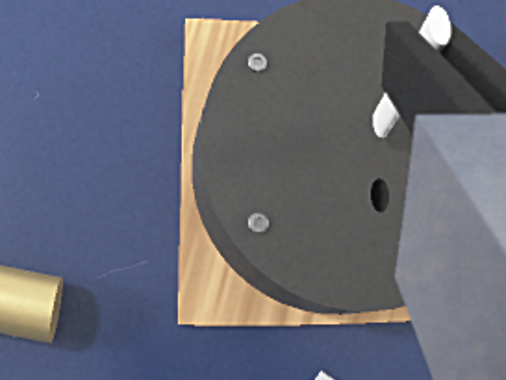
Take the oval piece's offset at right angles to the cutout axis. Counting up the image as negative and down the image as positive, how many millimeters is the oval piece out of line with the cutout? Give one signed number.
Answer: -17.4 mm
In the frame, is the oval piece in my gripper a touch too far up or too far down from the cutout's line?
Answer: up
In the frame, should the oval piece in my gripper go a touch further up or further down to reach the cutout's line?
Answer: down
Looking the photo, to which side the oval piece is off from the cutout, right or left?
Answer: Left
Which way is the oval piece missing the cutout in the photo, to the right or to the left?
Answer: It's missing it to the left.
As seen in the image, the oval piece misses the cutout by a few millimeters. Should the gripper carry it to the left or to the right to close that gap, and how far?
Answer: To the right, 1.0 mm
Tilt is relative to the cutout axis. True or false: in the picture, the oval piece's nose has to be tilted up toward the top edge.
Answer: True
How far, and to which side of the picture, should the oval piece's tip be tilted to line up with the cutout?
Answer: 5° to the left
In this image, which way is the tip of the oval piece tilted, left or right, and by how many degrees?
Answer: Right, 5 degrees
